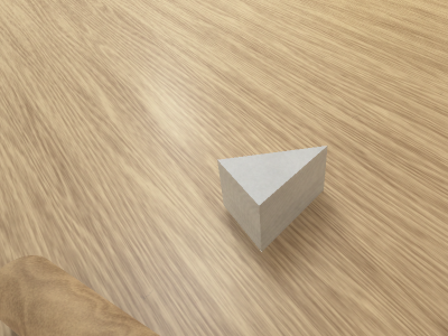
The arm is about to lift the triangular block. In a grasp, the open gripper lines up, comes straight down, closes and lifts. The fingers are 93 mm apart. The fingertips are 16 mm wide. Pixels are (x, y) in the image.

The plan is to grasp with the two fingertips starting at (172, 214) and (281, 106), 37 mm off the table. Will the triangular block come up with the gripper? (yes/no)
no
